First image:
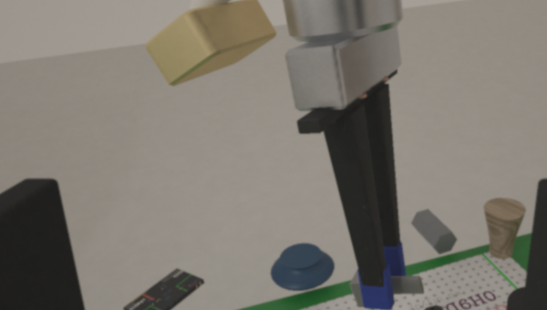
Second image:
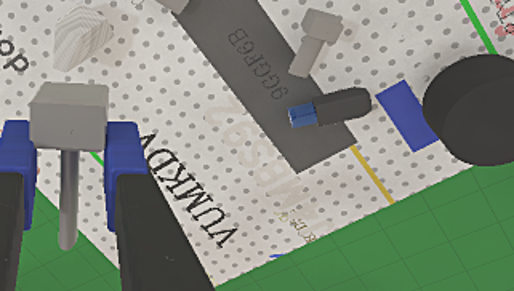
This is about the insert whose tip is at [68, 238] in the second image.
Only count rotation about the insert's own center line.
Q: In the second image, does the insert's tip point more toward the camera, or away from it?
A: away

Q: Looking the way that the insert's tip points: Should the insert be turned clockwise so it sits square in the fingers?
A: no
